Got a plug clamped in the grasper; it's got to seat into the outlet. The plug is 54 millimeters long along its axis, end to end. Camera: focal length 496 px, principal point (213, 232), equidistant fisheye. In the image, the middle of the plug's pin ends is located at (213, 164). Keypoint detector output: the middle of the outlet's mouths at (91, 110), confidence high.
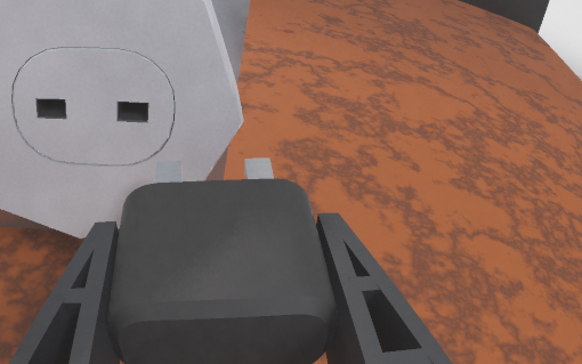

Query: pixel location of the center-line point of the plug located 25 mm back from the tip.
(217, 234)
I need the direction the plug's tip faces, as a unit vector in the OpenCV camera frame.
[-0.03, -0.70, 0.72]
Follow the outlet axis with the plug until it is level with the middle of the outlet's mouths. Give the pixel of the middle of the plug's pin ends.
(211, 141)
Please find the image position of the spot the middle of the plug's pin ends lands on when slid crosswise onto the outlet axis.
(83, 132)
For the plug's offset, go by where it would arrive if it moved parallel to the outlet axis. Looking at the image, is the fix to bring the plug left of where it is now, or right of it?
The fix is to bring it left.
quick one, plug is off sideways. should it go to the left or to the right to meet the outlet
to the left
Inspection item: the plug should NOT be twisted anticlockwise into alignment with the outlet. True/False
True
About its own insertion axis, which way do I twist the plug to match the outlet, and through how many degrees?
Clockwise, through 8 degrees.
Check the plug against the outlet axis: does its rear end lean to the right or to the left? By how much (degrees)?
0°
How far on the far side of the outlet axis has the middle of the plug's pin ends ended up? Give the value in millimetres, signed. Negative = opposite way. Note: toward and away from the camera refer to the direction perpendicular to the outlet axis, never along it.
+5
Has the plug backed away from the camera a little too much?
Yes
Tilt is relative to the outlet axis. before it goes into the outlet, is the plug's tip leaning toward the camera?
yes
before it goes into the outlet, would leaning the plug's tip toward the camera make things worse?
yes
